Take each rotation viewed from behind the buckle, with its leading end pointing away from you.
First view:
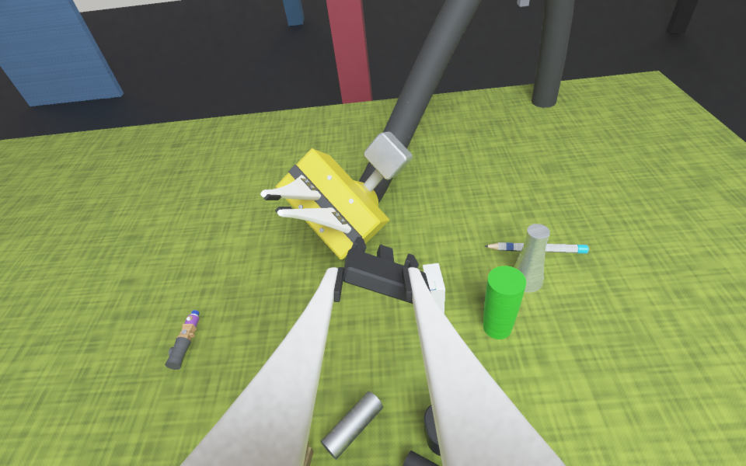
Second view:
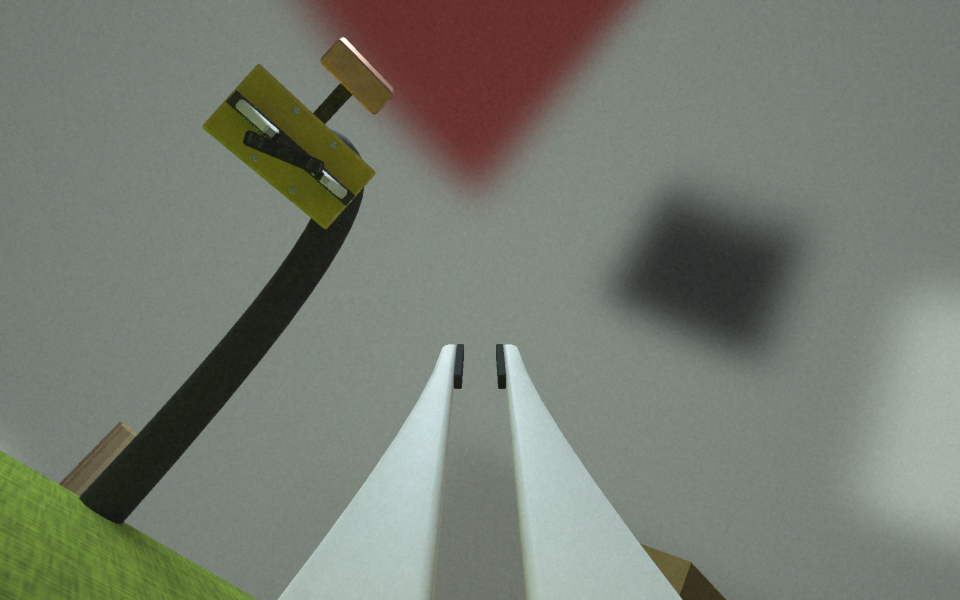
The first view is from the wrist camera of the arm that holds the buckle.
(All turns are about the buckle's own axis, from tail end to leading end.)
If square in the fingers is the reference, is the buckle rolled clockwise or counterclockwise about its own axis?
clockwise
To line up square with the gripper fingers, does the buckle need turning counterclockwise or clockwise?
counterclockwise
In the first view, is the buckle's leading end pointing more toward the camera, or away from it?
away
